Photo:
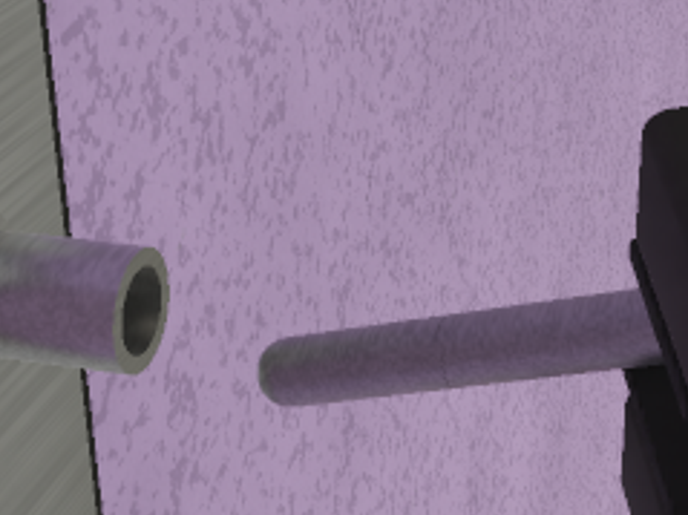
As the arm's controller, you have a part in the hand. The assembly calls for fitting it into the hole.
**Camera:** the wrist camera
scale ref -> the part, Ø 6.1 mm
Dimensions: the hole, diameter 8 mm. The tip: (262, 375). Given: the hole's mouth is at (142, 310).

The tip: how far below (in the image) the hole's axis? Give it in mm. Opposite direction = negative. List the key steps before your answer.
Tip at (262, 375), hole at (142, 310)
Gap along the axis ≈ 10.5 mm
Pushed straight in, it lands at (154, 361)
Its miss has a component of 48.3 px down in the image
Scale that way ≈ 11.51 px/mm
Offset = 48.3 / 11.51 = 4.2 mm
Answer: 4.2

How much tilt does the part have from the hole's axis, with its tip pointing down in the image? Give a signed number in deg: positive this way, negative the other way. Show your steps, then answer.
Tip at (262, 375)
30 mm back along its center line: (577, 335)
If it were straight, that would be at (599, 420)
The difference has a component of 81.6 px up in the image
At about 12.53 px/mm, that's 81.6 / 12.53 = 6.5 mm
Its tail end leans asin(6.5 / 30) = 13° that way, so its tip points down in the image
Answer: 13

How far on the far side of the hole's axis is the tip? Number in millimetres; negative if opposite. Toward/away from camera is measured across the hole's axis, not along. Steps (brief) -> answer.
Tip at (262, 375), hole at (142, 310)
Gap along the axis ≈ 10.5 mm
Pushed straight in, it lands at (154, 361)
Its miss has a component of 19.5 px away from the camera
Scale that way ≈ 4.64 px/mm
Offset = 19.5 / 4.64 = 4.2 mm
Answer: 4.2

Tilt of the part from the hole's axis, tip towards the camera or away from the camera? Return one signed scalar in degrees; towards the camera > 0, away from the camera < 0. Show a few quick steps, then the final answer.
If it were straight, the part would be seen about 70° from end-on
It's seen about 58° from end-on
Its tail end leans 70 - 58 = 12° towards the camera, so its tip points away from the camera
Answer: -12
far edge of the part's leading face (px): (271, 375)
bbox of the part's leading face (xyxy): [254, 359, 271, 391]
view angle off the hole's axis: 65 degrees
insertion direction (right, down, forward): [-0.95, -0.06, 0.30]
